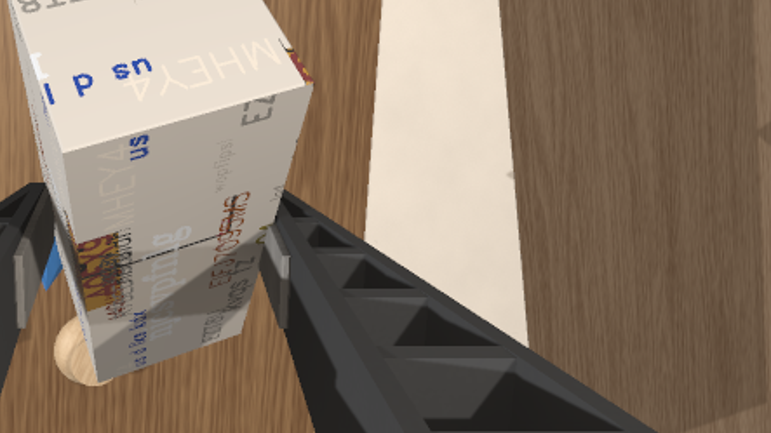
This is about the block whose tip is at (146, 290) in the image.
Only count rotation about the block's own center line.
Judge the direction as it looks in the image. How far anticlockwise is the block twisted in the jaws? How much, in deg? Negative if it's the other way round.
19

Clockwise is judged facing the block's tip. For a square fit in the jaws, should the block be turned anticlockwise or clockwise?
anticlockwise

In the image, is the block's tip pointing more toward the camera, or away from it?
away
